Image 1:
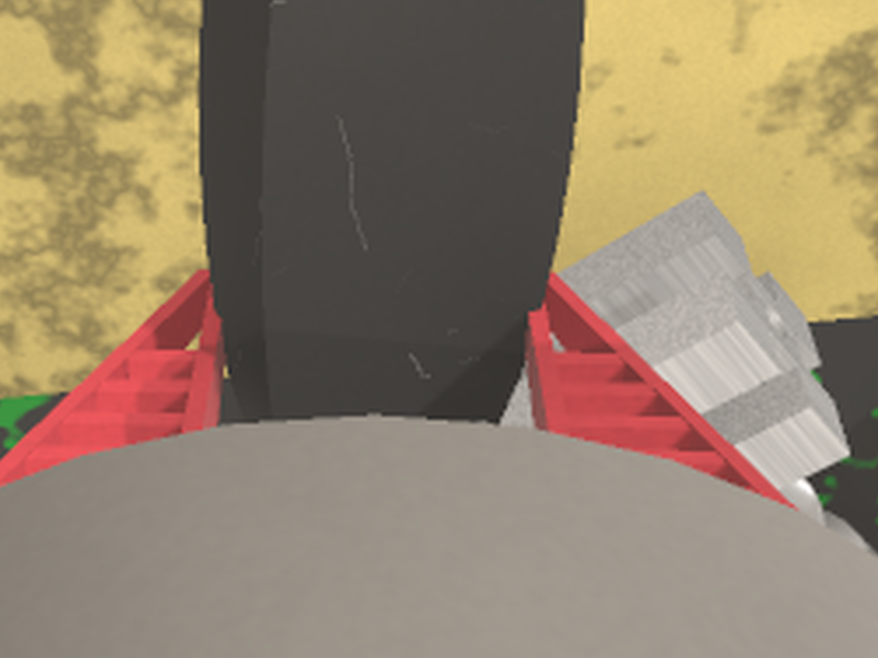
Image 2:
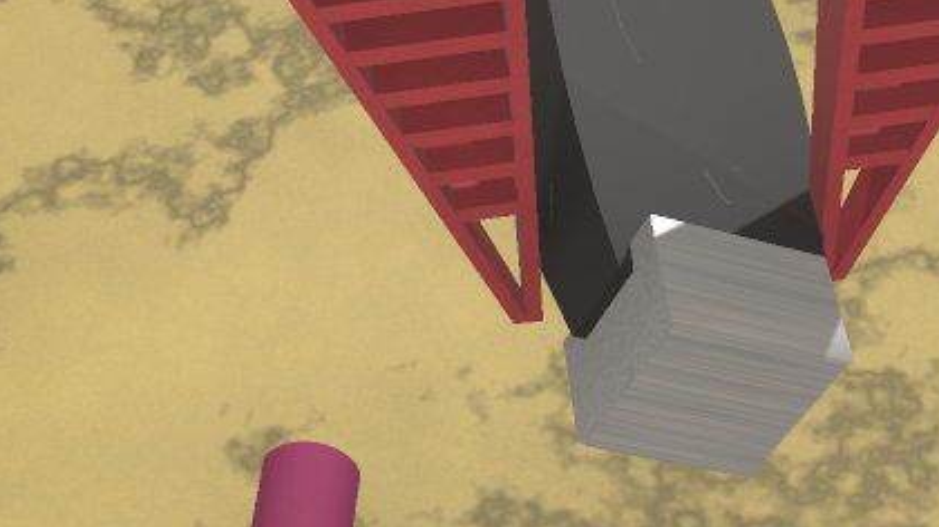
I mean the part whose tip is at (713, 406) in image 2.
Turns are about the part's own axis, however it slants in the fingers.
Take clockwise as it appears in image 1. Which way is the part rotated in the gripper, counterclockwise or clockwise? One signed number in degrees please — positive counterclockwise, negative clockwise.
+27
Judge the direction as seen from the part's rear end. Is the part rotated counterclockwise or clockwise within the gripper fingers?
Counterclockwise
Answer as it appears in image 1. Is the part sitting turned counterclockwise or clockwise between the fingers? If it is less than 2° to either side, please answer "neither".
Counterclockwise
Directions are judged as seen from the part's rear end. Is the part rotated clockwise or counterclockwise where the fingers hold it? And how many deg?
Counterclockwise, 27°
